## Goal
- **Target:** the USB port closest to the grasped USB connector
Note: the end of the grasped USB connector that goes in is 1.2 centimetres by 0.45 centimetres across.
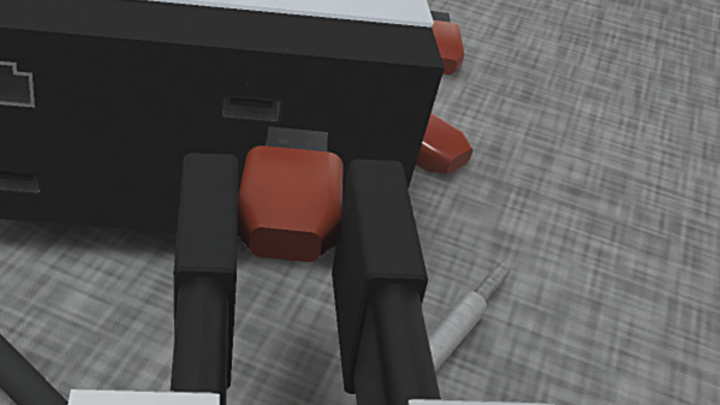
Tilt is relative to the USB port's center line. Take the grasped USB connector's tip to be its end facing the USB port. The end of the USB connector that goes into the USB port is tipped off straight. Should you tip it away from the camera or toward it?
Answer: toward
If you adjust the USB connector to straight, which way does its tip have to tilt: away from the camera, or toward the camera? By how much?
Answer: Toward the camera, 7 degrees
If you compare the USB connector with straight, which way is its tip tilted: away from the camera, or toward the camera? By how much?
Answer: Away from the camera, 7 degrees
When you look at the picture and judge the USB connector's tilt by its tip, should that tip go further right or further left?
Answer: The tip should go further left.
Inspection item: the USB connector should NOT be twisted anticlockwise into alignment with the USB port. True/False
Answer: True
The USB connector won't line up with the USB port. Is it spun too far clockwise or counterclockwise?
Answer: It's spun 3° too far counterclockwise.
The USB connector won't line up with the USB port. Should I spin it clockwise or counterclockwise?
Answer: Spin it 3° clockwise.
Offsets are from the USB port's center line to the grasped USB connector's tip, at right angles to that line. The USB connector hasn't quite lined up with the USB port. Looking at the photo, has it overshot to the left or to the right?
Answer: It has overshot to the right.
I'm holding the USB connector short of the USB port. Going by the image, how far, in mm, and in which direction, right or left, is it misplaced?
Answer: 9.5 mm, right
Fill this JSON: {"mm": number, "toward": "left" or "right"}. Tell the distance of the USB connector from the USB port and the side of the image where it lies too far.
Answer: {"mm": 9.5, "toward": "right"}
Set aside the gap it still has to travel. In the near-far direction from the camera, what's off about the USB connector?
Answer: It's too near the camera.
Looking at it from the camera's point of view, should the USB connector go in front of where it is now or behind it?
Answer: behind
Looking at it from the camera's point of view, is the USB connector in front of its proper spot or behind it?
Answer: front
